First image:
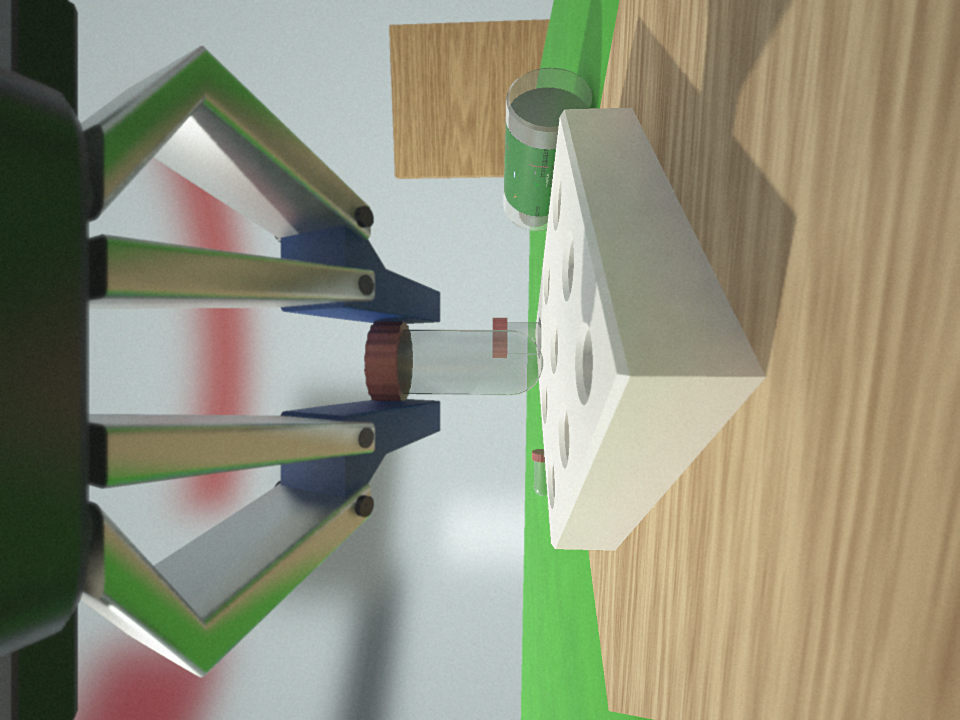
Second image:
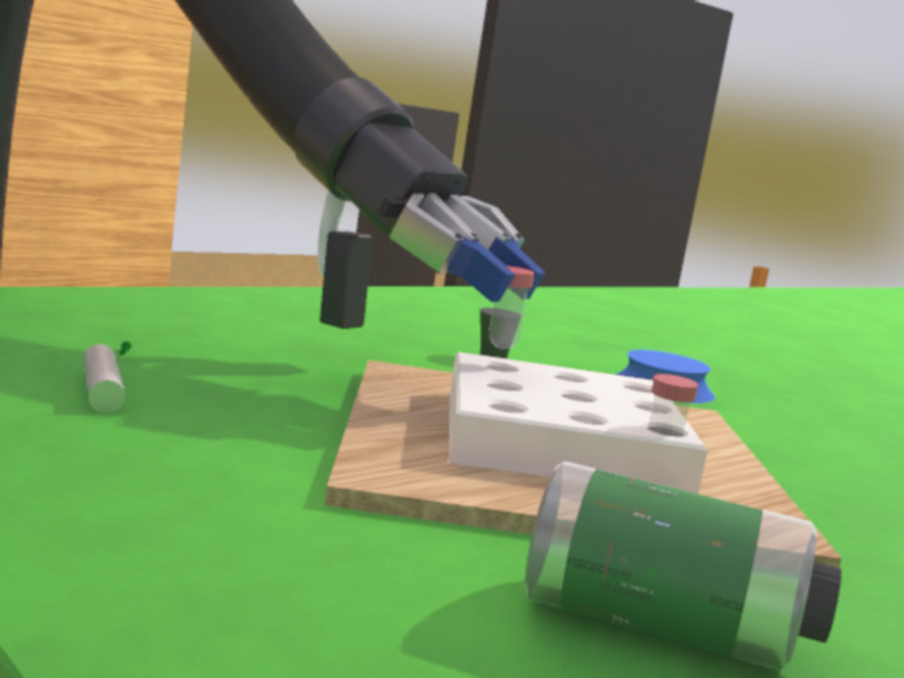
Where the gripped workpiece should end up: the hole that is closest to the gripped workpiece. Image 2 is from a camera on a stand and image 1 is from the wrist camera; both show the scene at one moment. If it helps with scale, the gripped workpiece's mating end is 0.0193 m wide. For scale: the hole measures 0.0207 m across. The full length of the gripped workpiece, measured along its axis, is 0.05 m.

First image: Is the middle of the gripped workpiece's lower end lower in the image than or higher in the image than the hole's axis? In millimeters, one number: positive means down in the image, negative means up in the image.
0
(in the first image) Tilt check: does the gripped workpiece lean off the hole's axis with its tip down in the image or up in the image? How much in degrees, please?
0 degrees
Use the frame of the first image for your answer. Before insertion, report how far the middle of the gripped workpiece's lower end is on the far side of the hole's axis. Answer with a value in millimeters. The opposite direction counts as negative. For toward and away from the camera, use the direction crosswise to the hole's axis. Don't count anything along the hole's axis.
-1
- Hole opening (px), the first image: (583, 363)
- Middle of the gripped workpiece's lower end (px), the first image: (542, 363)
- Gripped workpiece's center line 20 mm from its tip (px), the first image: (474, 362)
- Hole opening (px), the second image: (499, 366)
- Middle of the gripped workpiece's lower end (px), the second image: (502, 348)
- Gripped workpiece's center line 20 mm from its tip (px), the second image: (507, 316)
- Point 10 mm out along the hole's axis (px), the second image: (502, 351)
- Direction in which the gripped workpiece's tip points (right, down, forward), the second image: [-0.15, 0.96, 0.23]
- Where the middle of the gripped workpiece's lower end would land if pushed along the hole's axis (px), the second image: (499, 366)
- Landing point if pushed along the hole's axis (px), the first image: (583, 363)
